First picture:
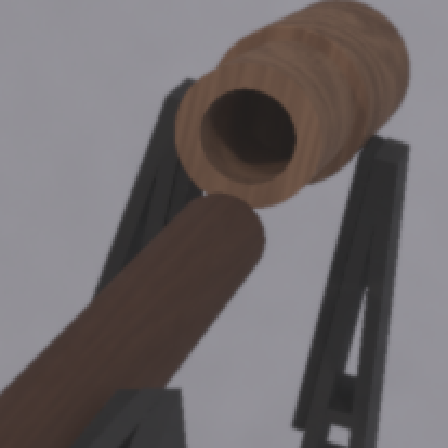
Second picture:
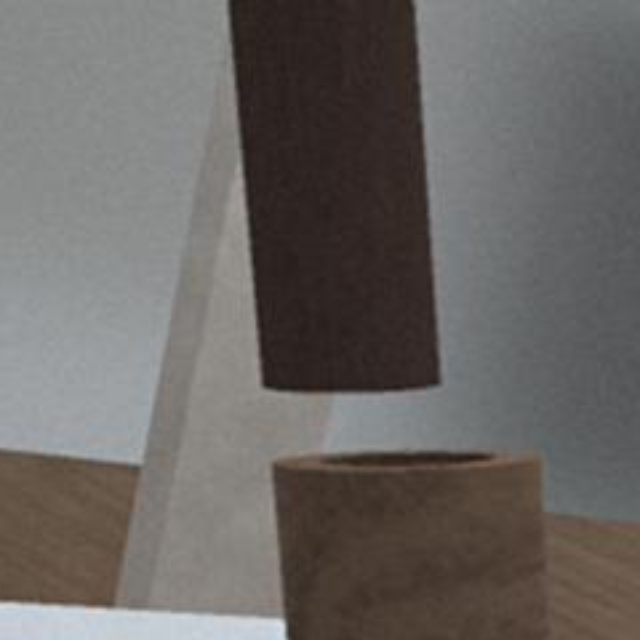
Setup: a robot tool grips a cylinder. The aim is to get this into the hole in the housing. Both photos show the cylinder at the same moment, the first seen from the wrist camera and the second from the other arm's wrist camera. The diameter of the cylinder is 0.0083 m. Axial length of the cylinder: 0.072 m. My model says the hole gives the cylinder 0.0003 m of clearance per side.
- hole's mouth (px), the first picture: (248, 136)
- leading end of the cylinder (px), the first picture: (220, 236)
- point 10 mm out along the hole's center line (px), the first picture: (224, 154)
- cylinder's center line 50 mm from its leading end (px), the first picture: (53, 430)
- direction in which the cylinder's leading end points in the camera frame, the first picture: [-0.01, -0.33, 0.95]
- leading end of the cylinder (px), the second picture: (352, 385)
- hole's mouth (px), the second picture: (408, 459)
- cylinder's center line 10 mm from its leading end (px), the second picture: (336, 174)
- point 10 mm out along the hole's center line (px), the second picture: (394, 267)
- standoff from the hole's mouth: 4.4 mm
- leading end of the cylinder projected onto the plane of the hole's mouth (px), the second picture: (359, 474)
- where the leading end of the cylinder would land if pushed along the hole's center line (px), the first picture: (231, 227)
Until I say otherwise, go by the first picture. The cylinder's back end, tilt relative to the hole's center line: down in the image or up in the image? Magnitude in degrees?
down, 2.9°
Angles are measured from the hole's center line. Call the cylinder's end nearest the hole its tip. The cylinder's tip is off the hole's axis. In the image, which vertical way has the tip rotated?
Up
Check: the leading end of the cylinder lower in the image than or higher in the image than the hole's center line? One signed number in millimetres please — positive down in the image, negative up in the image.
+8.6
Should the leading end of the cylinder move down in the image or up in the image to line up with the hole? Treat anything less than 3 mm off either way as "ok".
up
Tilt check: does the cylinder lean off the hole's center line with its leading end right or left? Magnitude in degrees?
0.0°
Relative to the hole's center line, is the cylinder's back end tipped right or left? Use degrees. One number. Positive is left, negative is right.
0.0
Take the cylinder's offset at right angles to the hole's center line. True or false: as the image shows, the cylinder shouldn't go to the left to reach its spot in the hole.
True
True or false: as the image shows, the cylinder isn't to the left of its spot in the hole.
False
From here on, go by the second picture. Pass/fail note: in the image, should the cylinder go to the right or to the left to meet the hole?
To the right
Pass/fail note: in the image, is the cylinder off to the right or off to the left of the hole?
Off to the left
